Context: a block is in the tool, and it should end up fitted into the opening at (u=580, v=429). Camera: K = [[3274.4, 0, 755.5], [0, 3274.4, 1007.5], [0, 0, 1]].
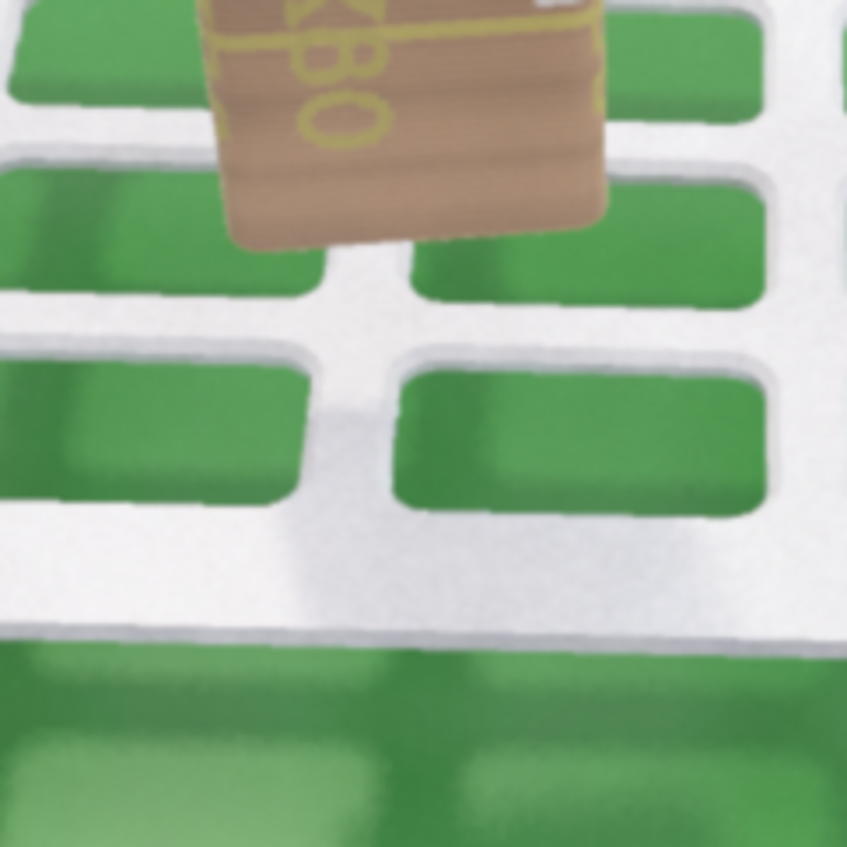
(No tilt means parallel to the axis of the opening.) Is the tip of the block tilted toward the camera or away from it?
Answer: away

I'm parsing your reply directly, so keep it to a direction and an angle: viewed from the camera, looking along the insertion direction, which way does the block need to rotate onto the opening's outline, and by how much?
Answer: clockwise 8°

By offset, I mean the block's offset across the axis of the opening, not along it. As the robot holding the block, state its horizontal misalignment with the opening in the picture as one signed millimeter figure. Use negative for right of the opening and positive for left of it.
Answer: +10.3 mm

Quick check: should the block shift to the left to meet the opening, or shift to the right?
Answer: It should shift to the right.

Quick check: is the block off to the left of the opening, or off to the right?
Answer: It's off to the left.

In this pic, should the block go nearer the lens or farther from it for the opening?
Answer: Nearer
